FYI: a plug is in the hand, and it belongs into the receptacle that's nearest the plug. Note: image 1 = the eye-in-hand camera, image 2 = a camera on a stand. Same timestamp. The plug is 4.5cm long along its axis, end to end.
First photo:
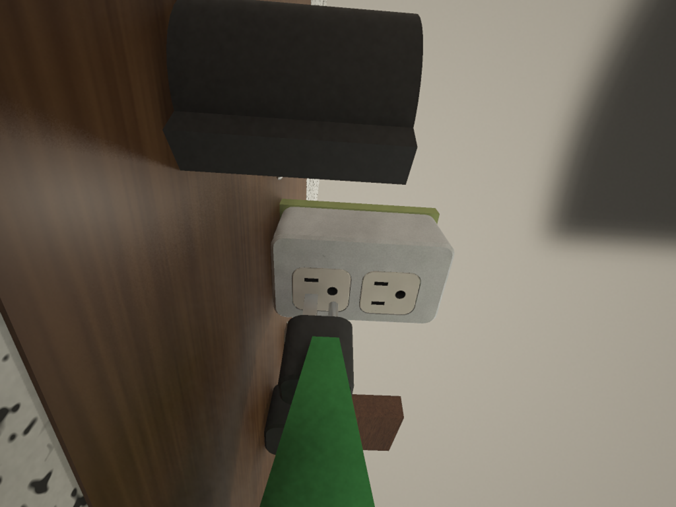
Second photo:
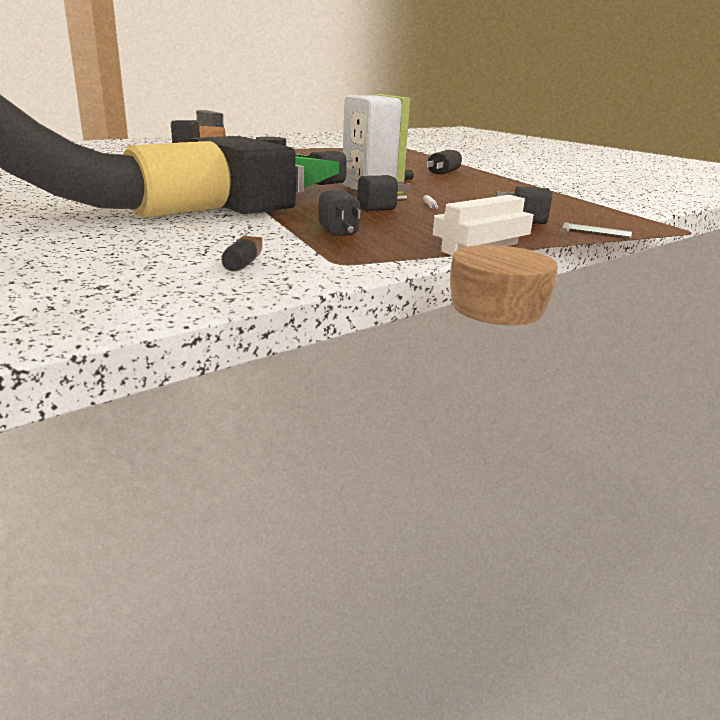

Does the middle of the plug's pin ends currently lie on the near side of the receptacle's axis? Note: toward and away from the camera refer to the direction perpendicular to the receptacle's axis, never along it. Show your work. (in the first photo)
The first photo: leading end at (321, 303), receptacle at (321, 290)
The second photo: leading end at (351, 165), receptacle at (356, 165)
Let g be the gap along the axis, d the offset away from the first photo's camera, and s the offset to the right in the first photo
s ≈ 0.8 mm
In the first photo it looks 6.2 mm out along the axis: 0.6 g + 0.8 d = 6.2
In the second photo it looks 5.1 mm out along the axis: 0.87 g - 0.49 d - 0.09 s = 5.1
Solving: g = 7.2 mm, d = 2.3 mm
Answer: no
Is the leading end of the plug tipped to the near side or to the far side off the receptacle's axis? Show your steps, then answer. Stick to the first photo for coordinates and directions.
Leading end at (321, 303)
10 mm back along its center line: (320, 319)
If it were straight, that would be at (320, 316)
The difference has a component of 3.1 px to the far side
At about 1.6 px/mm, that's 3.1 / 1.6 = 1.9 mm
Its tail end leans asin(1.9 / 10) = 11° that way, so its leading end points to the near side
Answer: near side
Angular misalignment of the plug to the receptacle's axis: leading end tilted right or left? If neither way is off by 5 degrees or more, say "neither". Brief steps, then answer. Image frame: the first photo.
Leading end at (321, 303)
10 mm back along its center line: (320, 319)
If it were straight, that would be at (320, 316)
The difference has a component of 0.0 px right
At about 2.1 px/mm, that's 0.0 / 2.1 = 0.0 mm
Its tail end leans asin(0.0 / 10) = 0° that way
Answer: neither
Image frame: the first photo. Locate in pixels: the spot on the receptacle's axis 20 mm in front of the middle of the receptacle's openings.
(319, 316)
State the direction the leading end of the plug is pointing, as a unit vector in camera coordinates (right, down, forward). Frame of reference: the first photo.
[0.01, -0.66, 0.75]
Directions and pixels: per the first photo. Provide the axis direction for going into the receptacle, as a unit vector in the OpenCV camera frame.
[0.00, -0.50, 0.86]
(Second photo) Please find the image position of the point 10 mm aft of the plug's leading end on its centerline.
(343, 166)
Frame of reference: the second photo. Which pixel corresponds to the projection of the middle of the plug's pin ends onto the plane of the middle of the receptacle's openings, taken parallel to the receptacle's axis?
(357, 165)
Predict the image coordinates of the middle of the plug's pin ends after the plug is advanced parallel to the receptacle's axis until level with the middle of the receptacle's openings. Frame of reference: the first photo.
(322, 294)
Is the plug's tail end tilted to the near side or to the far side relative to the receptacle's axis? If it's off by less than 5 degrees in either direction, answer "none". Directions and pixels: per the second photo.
near side
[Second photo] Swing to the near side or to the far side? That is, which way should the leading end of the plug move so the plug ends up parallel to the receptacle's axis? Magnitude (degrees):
near side, 11 degrees
